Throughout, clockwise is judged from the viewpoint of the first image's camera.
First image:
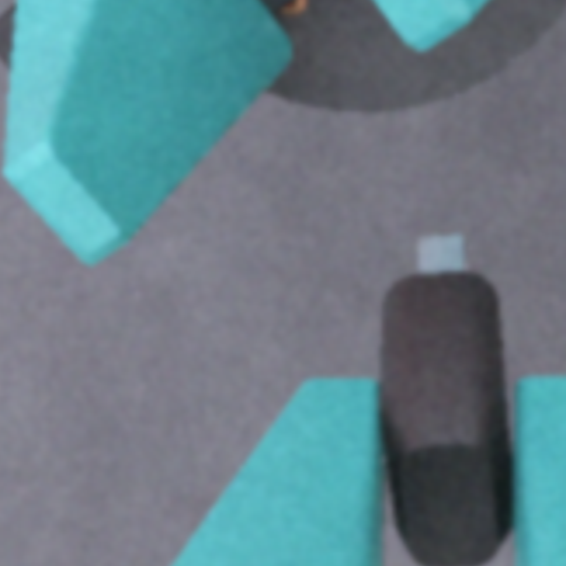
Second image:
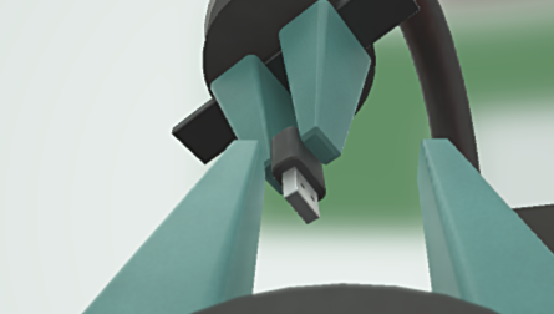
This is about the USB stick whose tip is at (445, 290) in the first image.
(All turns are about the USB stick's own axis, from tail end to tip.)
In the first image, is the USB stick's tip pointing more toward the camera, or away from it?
Away
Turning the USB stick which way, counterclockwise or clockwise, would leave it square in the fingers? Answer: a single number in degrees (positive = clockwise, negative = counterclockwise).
5
